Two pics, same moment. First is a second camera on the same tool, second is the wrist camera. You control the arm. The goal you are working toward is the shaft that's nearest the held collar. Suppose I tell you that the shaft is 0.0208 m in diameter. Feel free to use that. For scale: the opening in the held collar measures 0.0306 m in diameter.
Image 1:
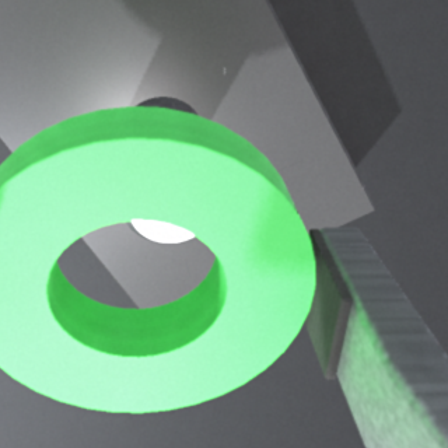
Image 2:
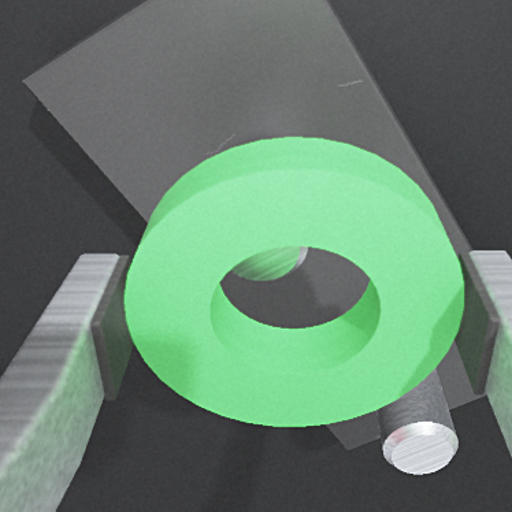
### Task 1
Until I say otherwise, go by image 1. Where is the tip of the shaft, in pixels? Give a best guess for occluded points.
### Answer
[171, 209]
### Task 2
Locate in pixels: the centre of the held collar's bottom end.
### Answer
[136, 248]
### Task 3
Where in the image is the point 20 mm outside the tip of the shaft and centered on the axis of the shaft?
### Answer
[180, 285]
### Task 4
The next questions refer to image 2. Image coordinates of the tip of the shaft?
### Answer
[260, 250]
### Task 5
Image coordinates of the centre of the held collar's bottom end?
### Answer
[294, 271]
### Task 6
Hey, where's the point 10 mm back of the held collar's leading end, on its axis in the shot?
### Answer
[295, 311]
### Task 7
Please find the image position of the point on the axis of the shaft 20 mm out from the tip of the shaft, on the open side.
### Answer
[255, 324]
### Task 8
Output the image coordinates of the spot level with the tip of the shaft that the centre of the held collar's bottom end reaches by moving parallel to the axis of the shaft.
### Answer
[294, 242]
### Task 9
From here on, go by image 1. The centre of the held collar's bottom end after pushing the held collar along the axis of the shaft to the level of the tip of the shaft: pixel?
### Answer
[135, 217]
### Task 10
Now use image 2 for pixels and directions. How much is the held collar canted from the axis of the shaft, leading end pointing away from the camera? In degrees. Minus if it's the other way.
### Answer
0
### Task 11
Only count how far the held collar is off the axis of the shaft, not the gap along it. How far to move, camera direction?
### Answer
2.2 mm away from the camera.
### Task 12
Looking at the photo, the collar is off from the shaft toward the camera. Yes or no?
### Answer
Yes
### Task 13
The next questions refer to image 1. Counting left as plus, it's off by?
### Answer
7.3 mm
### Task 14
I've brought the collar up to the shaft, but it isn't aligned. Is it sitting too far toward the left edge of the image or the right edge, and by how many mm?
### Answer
The left edge, 7.3 mm
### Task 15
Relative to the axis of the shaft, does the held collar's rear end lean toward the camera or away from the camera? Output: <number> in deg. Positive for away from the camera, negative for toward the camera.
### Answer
0
